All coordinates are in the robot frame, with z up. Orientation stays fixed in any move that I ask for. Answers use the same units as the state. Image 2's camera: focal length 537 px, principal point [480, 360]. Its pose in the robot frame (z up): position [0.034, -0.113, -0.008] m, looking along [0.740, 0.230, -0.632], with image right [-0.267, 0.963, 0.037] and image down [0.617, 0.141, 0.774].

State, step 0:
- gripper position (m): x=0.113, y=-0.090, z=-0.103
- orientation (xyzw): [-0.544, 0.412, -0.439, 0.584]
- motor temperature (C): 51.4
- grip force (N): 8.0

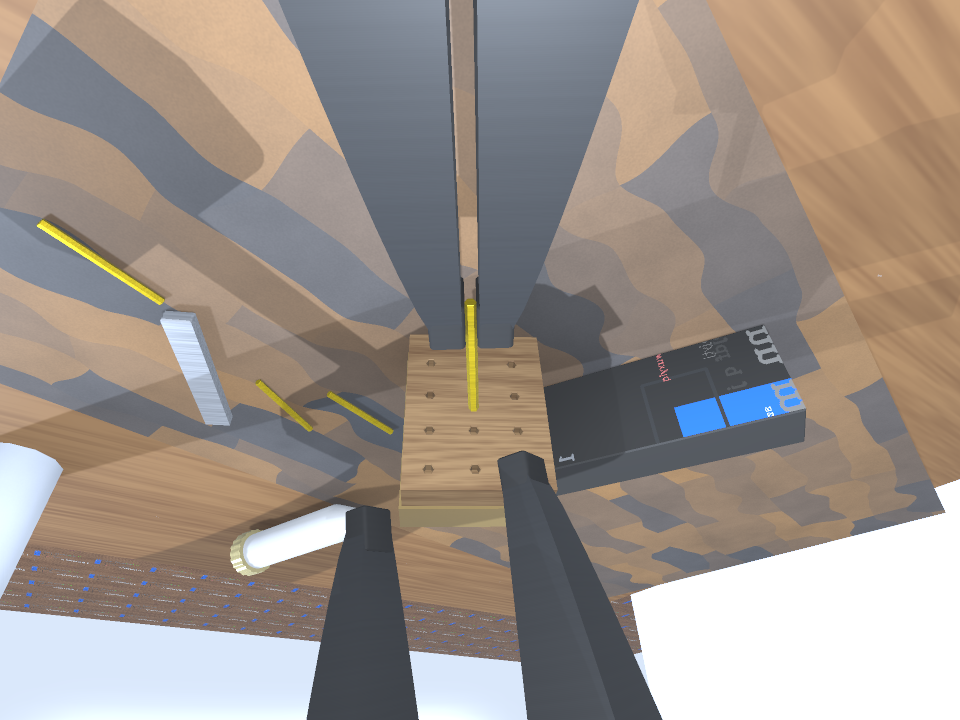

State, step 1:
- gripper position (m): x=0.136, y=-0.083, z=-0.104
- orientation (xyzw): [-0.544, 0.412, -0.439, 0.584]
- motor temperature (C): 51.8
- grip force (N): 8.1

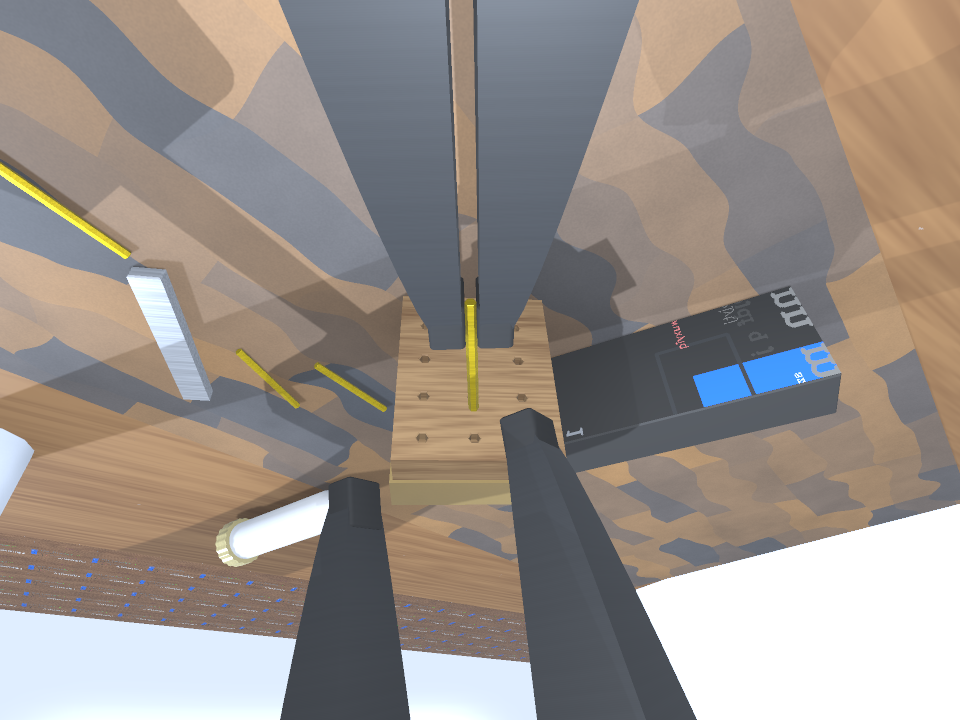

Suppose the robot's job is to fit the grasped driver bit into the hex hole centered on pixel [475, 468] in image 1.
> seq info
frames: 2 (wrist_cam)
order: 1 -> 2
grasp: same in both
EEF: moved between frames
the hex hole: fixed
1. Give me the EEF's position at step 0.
x=0.113, y=-0.090, z=-0.103
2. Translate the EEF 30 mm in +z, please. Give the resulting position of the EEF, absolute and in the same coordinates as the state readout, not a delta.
x=0.136, y=-0.083, z=-0.074
